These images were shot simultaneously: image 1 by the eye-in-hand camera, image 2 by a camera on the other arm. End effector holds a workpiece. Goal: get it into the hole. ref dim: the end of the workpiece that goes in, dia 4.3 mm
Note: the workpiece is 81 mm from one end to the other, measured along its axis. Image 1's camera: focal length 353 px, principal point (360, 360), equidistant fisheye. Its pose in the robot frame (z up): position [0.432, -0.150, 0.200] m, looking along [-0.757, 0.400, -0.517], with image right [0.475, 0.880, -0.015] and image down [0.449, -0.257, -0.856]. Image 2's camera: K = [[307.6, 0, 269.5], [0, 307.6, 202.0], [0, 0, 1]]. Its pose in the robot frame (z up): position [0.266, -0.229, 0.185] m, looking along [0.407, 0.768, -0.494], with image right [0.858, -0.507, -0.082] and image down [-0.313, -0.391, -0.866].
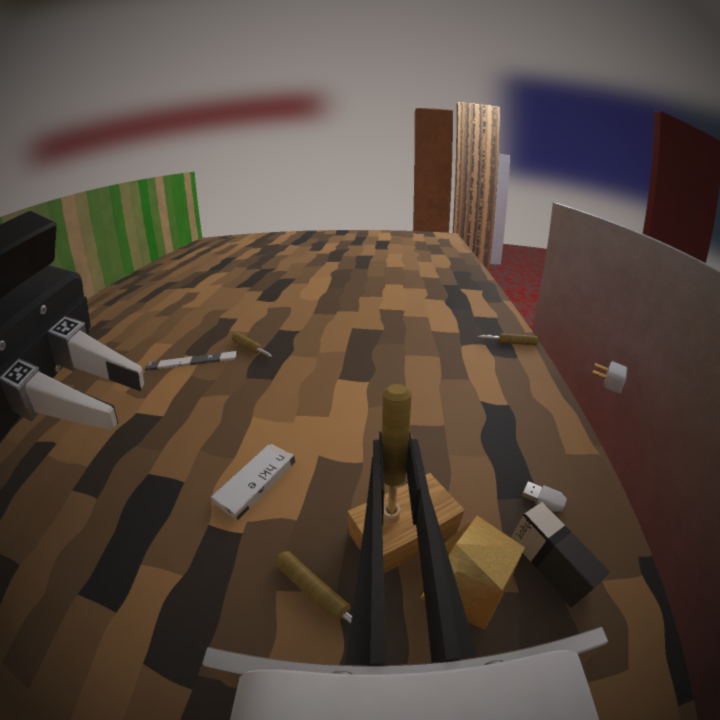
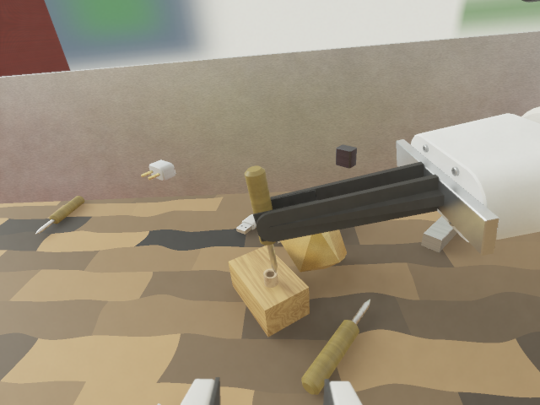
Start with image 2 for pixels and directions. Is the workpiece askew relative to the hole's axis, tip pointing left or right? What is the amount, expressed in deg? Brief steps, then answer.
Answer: Tip at (275, 273)
50 mm back along its center line: (263, 213)
If it were straight, that would be at (270, 212)
The difference has a component of 6.7 px left
At about 1.61 px/mm, that's 6.7 / 1.61 = 4.2 mm
Its back end leans asin(4.2 / 50) = 5° that way, so its tip points right
Answer: Right, 5°
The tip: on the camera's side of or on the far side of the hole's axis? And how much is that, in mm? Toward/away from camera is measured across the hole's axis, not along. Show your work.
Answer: Image 2: tip at (275, 273), hole at (270, 273)
Image 1: tip at (391, 514), hole at (391, 509)
Let g be the gap along the axis, d the offset away from image 2's camera, and s the offset to the right in image 2
s ≈ 4.0 mm
In image 2 it looks -0.1 mm out along the axis: 0.74 g + 0.68 d - 0.01 s = -0.1
In image 1 it looks 0.3 mm across the axis (right is positive): 0.99 d + 0.15 s = 0.3
Solving: g = 0.2 mm, d = -0.3 mm
Answer: Camera's side, 0.3 mm
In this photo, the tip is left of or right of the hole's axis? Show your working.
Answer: Tip at (275, 273), hole at (270, 273)
Gap along the axis ≈ 0.2 mm
Pushed straight in, it lands at (275, 273)
Its miss has a component of 5.7 px right
Scale that way ≈ 1.42 px/mm
Offset = 5.7 / 1.42 = 4.0 mm
Answer: Right
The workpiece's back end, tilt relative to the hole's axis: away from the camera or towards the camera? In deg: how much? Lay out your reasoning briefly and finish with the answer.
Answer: If it were straight, the workpiece would be seen about 47° from end-on
It's seen about 47° from end-on
Its back end leans 47 - 47 = 0°
Answer: 0°
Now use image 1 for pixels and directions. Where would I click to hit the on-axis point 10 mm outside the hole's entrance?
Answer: (392, 498)
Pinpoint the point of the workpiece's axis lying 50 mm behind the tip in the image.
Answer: (394, 446)
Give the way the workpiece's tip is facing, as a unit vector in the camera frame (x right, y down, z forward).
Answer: [0.02, 0.90, 0.44]
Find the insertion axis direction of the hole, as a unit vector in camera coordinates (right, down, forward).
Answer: [0.01, 0.86, 0.52]
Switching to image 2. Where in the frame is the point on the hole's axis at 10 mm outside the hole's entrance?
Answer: (269, 262)
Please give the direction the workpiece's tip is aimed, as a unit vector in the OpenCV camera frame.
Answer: [0.16, 0.85, 0.50]
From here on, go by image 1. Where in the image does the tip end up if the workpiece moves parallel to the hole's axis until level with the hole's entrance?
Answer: (391, 515)
